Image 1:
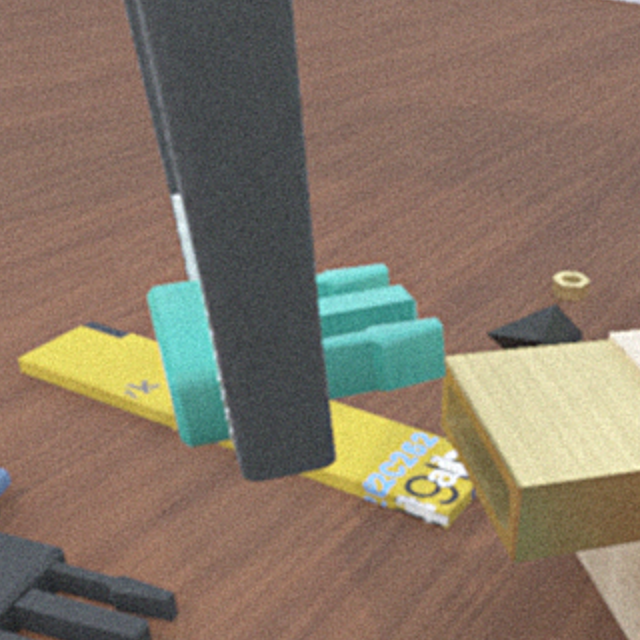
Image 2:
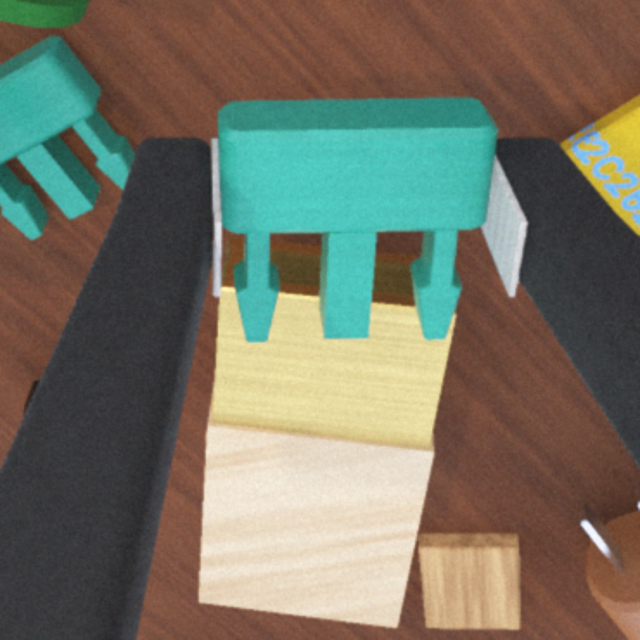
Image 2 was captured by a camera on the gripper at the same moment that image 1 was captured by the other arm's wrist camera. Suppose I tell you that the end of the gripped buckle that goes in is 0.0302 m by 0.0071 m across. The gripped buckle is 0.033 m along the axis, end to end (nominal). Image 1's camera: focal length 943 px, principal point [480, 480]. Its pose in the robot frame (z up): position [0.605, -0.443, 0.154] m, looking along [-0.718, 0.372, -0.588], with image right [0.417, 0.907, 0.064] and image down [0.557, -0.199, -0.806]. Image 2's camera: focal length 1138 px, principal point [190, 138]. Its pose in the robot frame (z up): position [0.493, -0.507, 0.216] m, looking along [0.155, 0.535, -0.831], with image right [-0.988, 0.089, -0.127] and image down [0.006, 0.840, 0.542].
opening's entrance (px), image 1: [475, 453]
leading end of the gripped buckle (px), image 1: [411, 316]
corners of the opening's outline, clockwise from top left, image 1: [447, 380], [511, 491], [506, 535], [445, 421]
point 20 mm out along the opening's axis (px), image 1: [346, 470]
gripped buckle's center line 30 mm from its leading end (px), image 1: [185, 358]
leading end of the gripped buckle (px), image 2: [343, 325]
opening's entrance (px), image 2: [338, 272]
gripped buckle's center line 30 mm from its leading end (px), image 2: [354, 133]
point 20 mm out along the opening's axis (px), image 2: [350, 170]
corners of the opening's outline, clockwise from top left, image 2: [244, 247], [434, 266], [436, 299], [239, 278]
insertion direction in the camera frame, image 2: [-0.03, 0.84, 0.55]
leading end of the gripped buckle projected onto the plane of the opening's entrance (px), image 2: [335, 379]
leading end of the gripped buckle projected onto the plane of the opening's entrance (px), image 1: [485, 310]

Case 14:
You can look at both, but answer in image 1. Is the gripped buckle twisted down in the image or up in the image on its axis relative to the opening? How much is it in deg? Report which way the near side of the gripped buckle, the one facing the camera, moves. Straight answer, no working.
up, 7°

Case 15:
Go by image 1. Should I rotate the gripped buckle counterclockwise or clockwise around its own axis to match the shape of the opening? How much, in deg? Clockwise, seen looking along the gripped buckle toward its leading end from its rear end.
clockwise, 7°

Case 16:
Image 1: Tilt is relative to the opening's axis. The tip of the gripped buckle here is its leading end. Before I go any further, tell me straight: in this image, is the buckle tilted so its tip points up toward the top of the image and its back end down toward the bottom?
Yes

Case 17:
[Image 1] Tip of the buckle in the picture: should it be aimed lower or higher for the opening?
lower

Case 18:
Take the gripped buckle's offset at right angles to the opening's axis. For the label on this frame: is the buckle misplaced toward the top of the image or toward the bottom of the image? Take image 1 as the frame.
Top

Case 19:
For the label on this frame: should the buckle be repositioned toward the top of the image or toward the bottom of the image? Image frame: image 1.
Bottom

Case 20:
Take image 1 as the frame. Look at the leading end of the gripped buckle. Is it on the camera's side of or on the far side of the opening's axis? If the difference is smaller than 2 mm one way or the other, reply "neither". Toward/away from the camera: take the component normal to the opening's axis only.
camera's side

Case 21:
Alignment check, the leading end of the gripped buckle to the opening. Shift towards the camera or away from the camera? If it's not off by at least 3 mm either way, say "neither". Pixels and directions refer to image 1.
away
